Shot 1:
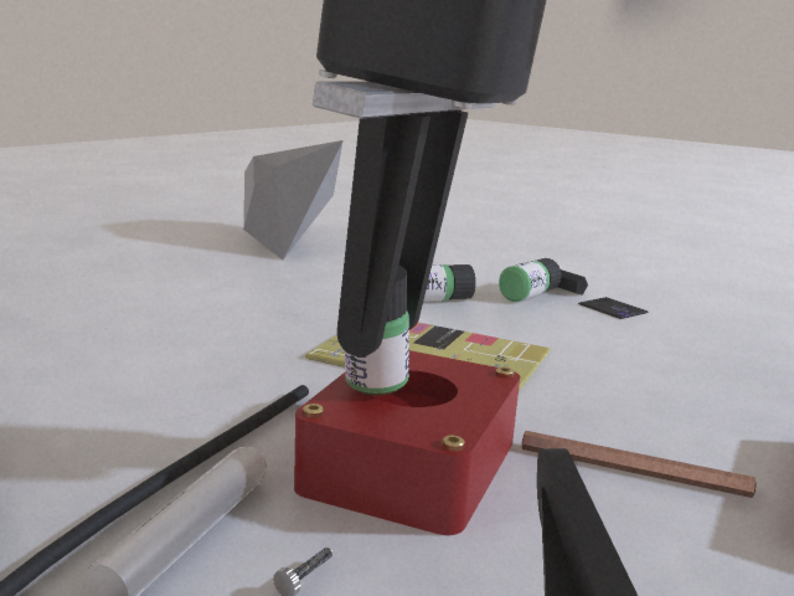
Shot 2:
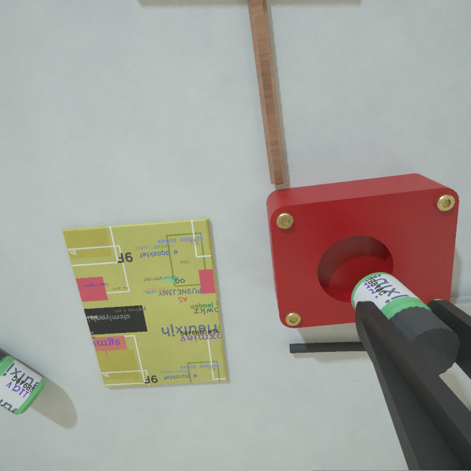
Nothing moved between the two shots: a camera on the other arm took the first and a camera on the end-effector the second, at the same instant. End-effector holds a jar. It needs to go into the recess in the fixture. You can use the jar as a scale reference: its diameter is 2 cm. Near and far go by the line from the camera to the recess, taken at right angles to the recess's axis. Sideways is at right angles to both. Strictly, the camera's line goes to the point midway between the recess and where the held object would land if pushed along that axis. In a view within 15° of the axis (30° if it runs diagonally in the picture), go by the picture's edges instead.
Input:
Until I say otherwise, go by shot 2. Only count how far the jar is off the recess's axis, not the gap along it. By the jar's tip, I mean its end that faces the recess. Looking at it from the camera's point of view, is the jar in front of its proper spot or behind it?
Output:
behind
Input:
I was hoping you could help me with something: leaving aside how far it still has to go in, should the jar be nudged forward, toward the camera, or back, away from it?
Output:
forward
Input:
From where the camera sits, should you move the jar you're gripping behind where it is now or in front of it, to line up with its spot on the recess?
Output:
In front
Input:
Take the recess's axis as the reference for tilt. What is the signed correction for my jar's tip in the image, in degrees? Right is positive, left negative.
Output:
7°
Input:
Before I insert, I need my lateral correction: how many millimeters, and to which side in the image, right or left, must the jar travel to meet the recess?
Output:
1 mm, left
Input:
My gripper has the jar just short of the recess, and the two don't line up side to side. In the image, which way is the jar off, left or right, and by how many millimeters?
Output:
Right, 1 mm
